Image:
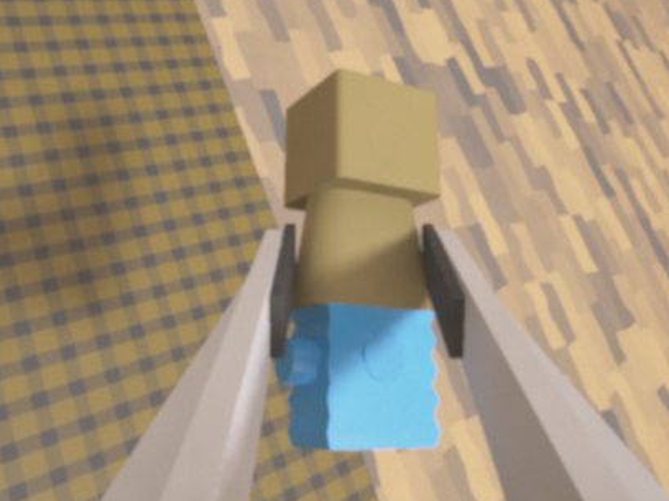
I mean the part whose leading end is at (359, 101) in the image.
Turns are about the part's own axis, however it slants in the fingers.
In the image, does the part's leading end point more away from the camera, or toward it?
away

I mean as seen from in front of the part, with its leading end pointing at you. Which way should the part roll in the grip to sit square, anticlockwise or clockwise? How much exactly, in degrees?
clockwise, 30°

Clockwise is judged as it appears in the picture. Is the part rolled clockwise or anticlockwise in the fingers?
clockwise

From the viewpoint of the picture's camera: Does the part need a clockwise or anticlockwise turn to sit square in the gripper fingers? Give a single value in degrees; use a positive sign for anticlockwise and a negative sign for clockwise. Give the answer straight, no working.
30
